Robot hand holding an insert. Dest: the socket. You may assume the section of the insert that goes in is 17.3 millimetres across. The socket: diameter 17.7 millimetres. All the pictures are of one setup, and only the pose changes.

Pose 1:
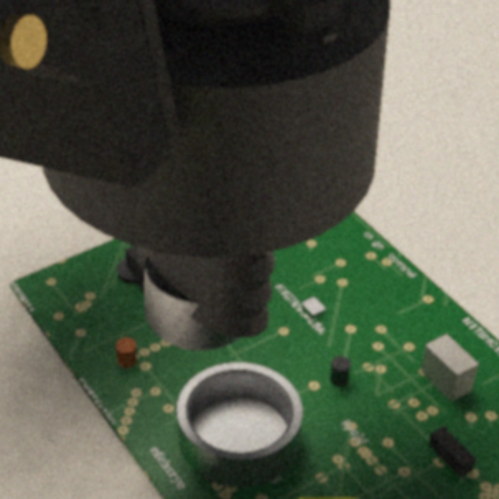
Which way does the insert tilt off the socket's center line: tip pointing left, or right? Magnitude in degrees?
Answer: Left, 2.4 deg
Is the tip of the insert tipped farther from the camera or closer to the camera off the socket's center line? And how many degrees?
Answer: Closer, 2.4 deg
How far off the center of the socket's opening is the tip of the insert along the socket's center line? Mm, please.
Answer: 26 mm

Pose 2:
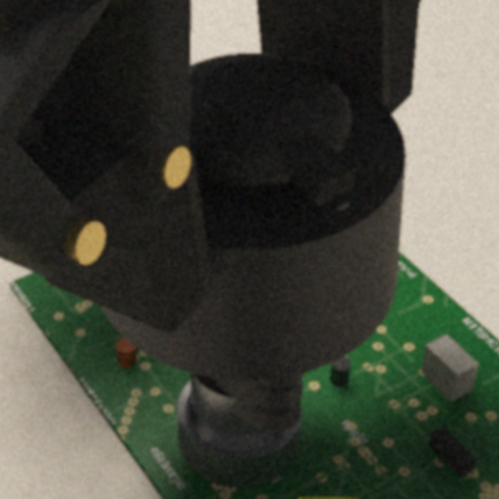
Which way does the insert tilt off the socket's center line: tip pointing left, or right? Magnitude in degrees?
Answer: 0.0 deg
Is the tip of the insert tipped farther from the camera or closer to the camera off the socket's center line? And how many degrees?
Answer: 0.0 deg
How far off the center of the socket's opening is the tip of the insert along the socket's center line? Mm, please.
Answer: 3 mm

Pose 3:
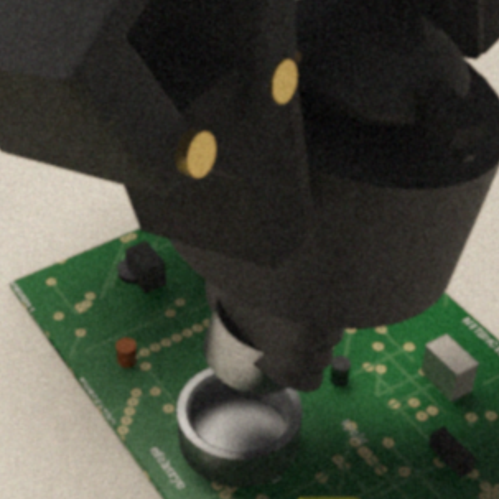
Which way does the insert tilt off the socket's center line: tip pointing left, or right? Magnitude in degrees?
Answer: Left, 13.2 deg
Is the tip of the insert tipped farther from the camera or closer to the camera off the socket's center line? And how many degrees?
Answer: Closer, 1.8 deg
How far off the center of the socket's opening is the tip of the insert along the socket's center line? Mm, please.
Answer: 12 mm

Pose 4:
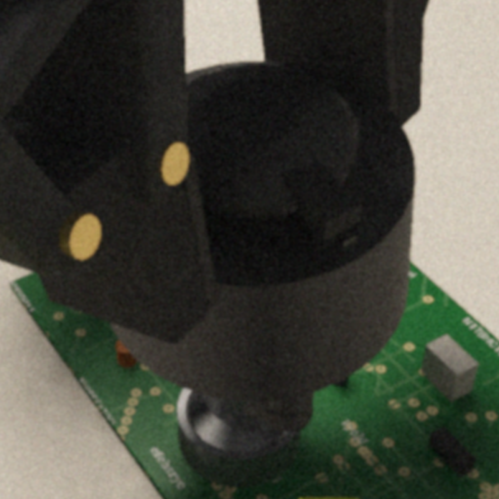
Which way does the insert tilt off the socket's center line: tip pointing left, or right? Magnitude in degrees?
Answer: Right, 1.3 deg
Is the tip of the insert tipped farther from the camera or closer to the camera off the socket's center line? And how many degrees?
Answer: Farther, 6.1 deg
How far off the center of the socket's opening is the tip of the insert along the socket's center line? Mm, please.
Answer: 3 mm

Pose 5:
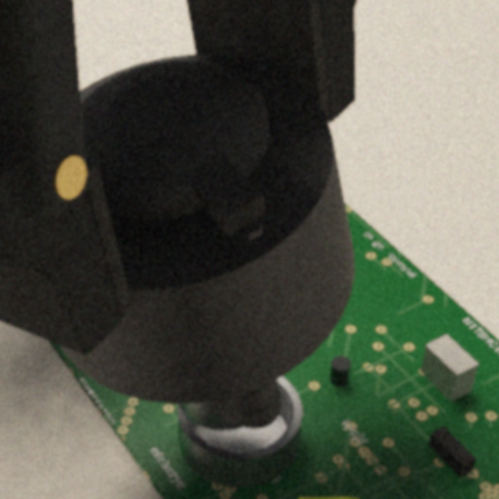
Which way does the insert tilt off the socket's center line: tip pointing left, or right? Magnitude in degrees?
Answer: Right, 8.4 deg
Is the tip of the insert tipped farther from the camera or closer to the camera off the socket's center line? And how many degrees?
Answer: Farther, 6.8 deg
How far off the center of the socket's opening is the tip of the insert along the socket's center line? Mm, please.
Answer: 7 mm

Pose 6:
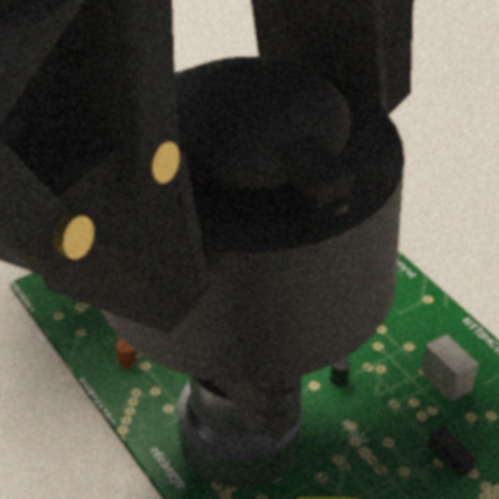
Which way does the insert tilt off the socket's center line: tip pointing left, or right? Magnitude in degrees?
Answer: 0.0 deg
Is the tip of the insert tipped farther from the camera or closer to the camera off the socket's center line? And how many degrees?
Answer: 0.0 deg
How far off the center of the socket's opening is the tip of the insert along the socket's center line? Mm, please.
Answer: 2 mm

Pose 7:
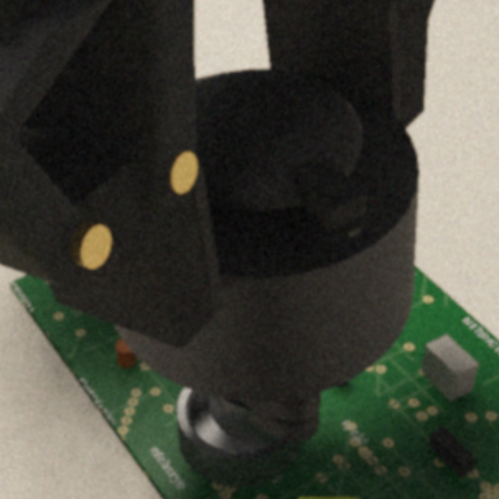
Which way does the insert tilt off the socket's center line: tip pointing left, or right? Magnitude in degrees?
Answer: Right, 1.8 deg
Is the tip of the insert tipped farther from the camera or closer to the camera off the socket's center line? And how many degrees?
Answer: Farther, 2.6 deg
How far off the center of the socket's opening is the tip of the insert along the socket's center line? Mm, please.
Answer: 2 mm

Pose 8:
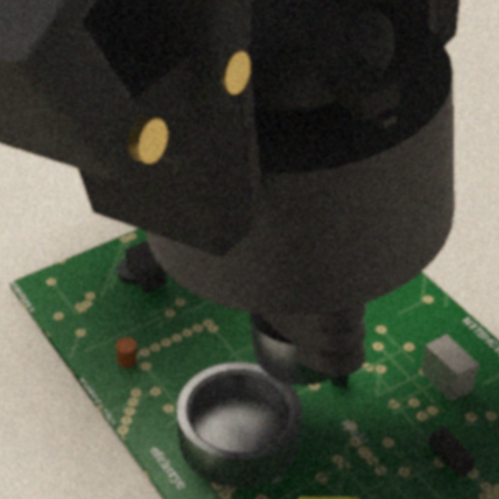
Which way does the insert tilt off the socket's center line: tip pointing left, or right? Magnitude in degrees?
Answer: Right, 5.3 deg
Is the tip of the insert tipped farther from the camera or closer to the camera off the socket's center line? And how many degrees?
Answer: Closer, 0.6 deg
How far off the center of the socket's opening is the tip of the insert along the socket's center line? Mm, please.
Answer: 10 mm
